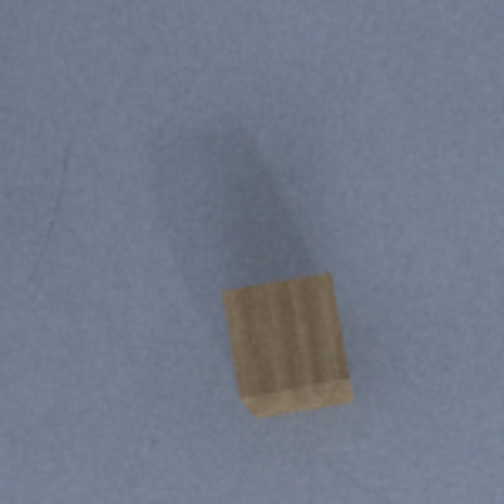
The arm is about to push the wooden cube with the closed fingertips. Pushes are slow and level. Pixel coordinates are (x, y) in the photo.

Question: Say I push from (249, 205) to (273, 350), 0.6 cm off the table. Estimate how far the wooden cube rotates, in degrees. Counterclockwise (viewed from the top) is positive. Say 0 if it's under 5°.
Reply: 60
